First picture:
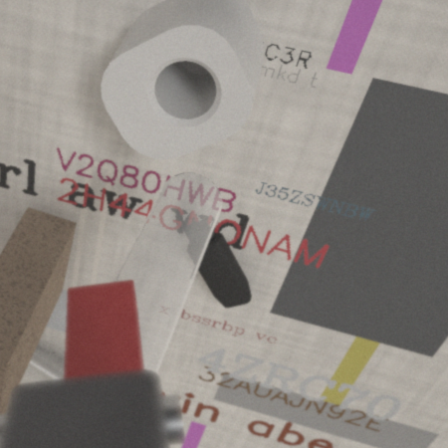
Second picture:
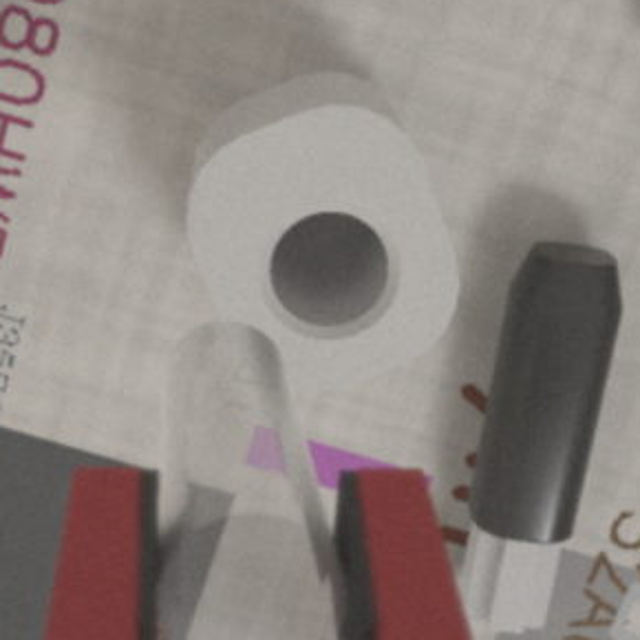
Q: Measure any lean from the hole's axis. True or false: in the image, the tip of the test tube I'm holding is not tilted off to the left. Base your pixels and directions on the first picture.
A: True

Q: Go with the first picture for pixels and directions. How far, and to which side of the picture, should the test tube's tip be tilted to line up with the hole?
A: 4° to the left

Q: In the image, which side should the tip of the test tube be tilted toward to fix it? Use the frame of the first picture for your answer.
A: Left

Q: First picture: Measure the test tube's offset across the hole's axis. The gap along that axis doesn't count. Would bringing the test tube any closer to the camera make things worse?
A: No

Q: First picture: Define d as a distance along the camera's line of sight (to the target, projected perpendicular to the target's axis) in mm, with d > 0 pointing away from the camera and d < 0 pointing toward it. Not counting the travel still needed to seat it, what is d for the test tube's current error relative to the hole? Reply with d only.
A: 9.6

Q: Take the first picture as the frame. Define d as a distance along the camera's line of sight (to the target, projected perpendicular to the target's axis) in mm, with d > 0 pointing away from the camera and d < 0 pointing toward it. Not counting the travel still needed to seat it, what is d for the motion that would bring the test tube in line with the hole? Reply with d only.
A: -9.6

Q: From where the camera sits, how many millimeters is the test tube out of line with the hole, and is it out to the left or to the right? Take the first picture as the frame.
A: 9.3 mm, to the right

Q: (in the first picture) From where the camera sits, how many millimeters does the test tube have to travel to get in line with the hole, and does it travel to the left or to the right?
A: 9.3 mm, to the left
